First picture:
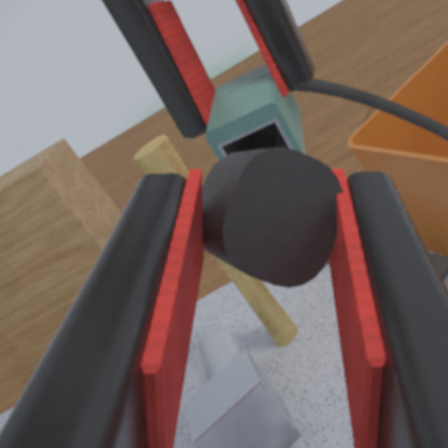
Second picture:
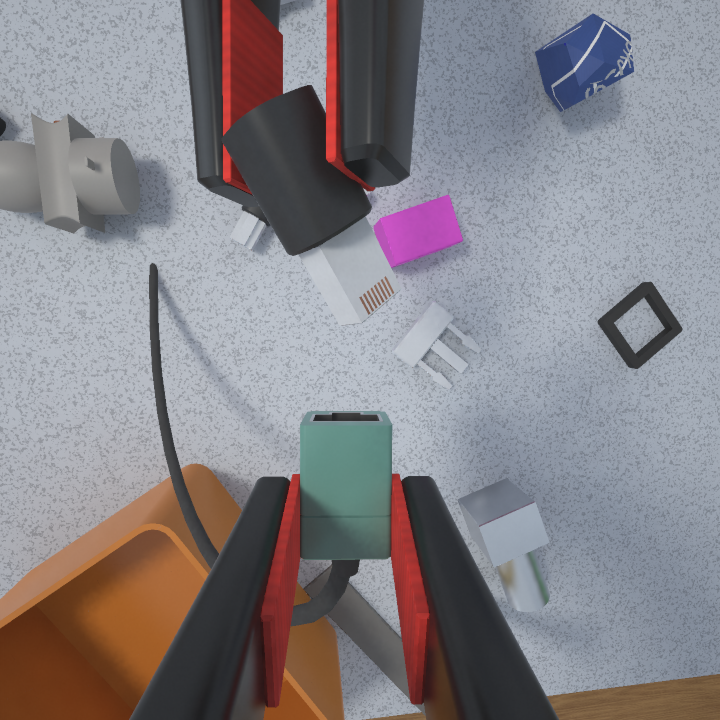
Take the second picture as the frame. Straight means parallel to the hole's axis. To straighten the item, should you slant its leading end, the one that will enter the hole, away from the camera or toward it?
toward
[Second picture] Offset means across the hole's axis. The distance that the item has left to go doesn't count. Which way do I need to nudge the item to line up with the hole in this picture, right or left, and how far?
Left, 4.6 mm
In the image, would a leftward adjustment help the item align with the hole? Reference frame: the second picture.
Yes
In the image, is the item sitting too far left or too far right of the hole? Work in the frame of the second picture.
Right
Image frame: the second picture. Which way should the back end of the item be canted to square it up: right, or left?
It should be canted right.
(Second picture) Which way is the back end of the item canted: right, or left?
It's canted left.
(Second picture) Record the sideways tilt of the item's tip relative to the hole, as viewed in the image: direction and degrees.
Right, 28°
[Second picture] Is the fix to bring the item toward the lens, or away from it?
Away from the lens, 3.2 mm.
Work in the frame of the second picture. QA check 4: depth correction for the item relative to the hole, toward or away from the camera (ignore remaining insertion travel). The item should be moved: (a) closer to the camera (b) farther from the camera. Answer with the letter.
b
